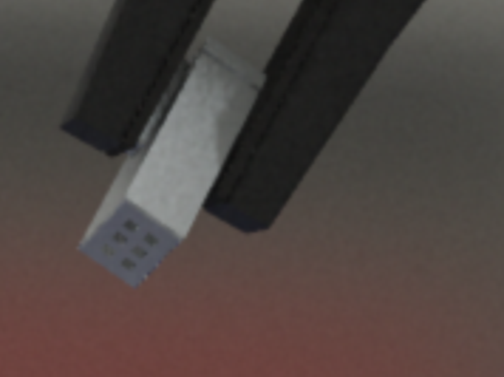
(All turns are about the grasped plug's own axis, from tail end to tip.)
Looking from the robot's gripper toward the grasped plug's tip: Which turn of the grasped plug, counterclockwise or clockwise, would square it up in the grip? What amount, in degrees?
Clockwise, 4°
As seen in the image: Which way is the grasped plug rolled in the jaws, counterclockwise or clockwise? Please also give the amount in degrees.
Clockwise, 4°
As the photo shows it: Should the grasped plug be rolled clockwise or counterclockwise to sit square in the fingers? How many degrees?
Counterclockwise, 4°
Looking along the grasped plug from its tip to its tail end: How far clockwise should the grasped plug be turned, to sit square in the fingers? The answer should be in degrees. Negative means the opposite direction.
-4
